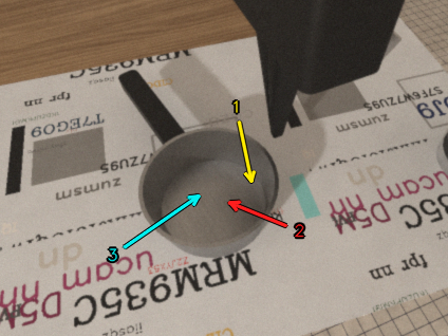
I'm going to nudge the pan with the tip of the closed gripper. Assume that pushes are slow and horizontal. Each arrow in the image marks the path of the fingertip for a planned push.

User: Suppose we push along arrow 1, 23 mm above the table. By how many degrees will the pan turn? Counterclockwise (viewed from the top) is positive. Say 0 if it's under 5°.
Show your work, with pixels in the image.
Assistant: The push goes from (239, 122) to (251, 181).
In the image, it goes mostly down.
The center of mass is at (206, 188).
The push's line passes right of the center of mass.
Pushing down, right of the center of mass, turns it clockwise.
Answer: -34
